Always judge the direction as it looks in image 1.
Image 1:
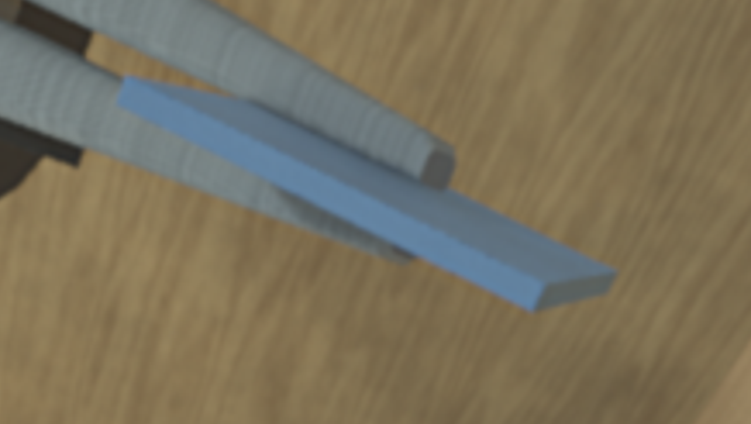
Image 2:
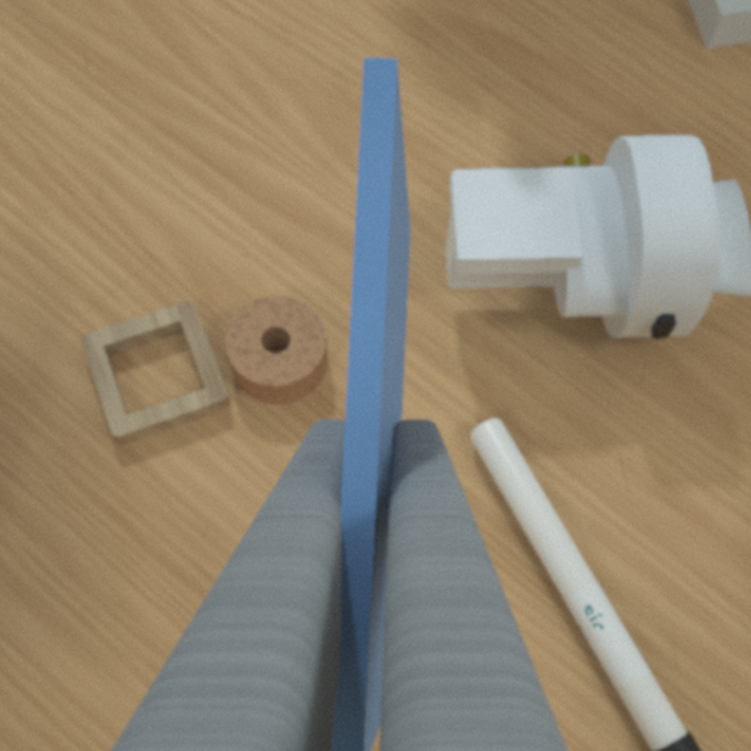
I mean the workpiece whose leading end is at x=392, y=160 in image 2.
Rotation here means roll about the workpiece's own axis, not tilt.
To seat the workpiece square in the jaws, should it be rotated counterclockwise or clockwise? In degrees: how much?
Counterclockwise, 2°
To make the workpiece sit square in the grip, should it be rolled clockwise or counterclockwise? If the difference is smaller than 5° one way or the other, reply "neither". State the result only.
neither
